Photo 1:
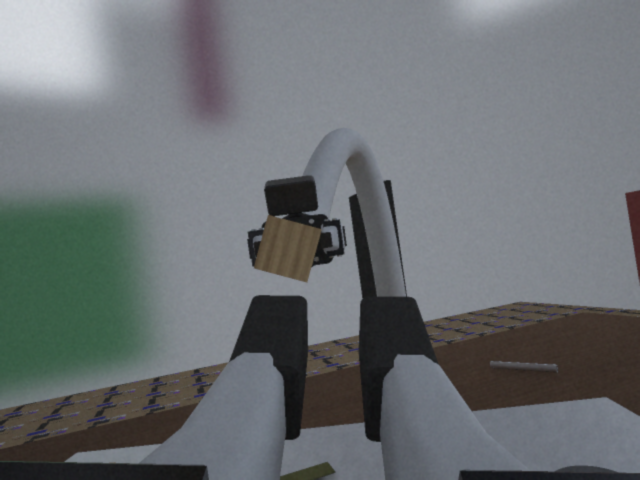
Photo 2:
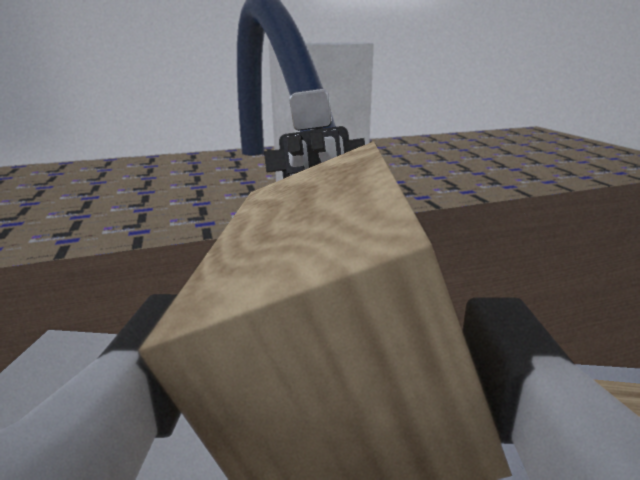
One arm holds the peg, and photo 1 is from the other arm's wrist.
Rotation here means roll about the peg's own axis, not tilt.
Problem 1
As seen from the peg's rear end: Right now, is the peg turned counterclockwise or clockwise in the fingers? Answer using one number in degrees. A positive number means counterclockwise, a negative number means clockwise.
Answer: 23
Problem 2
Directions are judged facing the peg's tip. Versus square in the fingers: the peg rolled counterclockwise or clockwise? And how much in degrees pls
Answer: 23 degrees clockwise
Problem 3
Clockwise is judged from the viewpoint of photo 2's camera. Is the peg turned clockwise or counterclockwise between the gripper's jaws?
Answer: Counterclockwise
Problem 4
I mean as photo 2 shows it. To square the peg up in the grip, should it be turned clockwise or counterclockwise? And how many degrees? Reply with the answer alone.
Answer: 23 degrees clockwise
